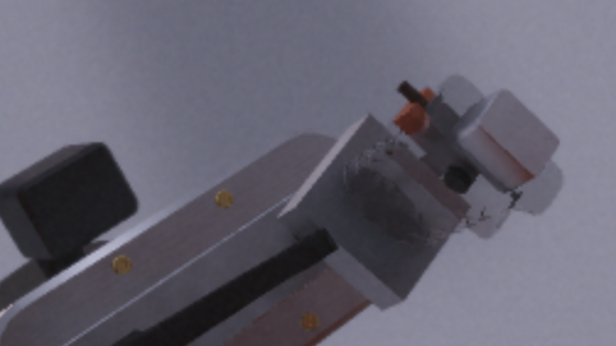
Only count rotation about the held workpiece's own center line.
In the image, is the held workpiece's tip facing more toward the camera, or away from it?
Toward
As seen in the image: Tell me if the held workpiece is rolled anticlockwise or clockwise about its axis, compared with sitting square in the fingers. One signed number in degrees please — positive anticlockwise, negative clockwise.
16
